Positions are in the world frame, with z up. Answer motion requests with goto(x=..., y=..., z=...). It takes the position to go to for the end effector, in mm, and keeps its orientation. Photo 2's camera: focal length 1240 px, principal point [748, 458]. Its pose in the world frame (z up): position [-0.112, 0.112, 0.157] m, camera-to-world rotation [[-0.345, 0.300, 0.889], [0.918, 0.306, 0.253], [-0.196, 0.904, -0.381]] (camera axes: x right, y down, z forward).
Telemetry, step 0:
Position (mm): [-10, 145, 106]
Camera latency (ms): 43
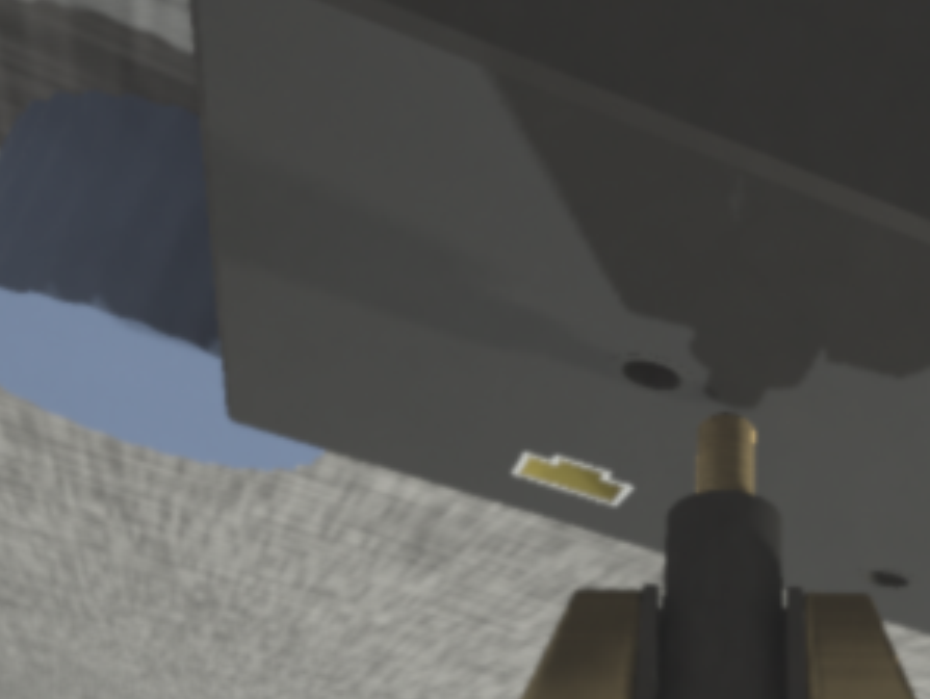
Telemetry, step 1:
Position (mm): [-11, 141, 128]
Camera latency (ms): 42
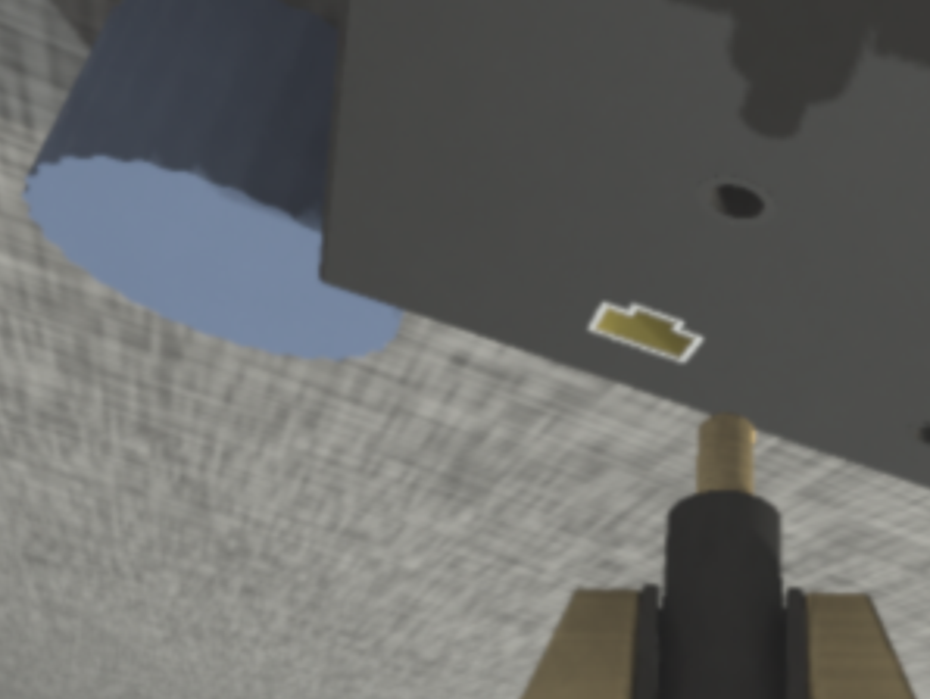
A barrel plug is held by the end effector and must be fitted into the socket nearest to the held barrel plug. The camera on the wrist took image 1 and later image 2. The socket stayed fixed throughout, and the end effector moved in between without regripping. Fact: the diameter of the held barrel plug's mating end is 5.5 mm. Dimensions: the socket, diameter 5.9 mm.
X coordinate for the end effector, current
-11 mm
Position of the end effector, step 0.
[-10, 145, 106]
